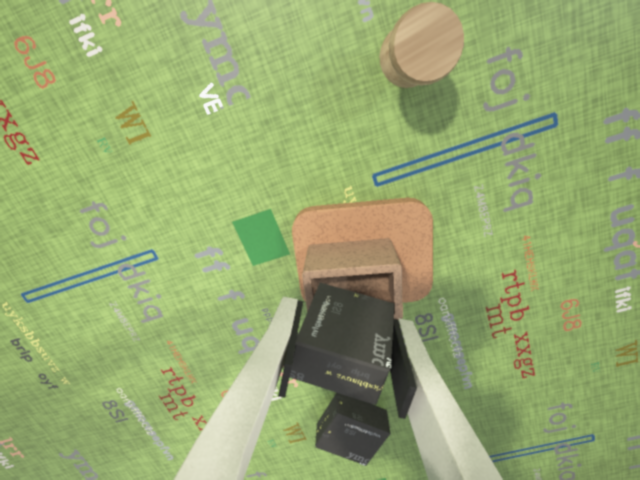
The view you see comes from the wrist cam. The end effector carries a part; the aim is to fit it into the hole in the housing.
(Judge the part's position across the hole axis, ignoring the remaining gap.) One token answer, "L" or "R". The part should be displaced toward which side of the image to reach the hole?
R
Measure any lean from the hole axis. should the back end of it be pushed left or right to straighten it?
right
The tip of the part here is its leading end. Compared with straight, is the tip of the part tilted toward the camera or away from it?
The tip is tilted 4° toward the camera.
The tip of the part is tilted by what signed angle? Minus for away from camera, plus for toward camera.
+4°
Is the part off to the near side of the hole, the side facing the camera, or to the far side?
far
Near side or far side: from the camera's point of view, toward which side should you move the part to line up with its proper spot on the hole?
Near side
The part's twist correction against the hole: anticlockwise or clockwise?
The twist correction is anticlockwise.
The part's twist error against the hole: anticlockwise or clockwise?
The twist error is clockwise.
